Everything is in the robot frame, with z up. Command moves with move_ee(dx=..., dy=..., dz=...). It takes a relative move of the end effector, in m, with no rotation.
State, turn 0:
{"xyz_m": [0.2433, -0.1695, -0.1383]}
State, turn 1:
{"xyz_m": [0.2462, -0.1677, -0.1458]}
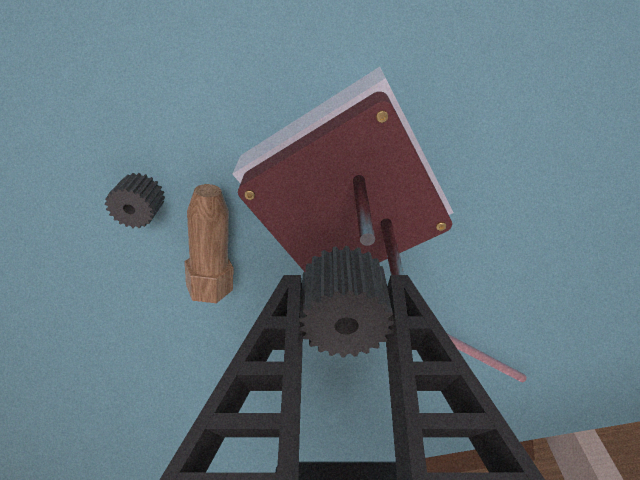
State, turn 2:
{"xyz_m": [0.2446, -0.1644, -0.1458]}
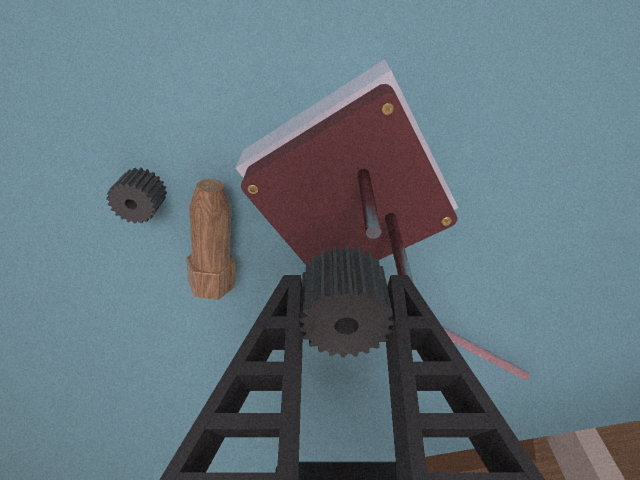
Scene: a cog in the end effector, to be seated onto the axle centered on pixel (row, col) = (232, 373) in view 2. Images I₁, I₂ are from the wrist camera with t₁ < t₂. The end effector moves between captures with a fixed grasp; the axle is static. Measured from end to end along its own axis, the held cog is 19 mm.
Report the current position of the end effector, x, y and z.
[0.2446, -0.1644, -0.1458]
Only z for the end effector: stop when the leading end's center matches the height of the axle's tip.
move_ee(dx=0.0000, dy=0.0000, dz=-0.0244)
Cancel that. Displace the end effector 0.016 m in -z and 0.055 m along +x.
move_ee(dx=0.0550, dy=0.0000, dz=-0.0160)
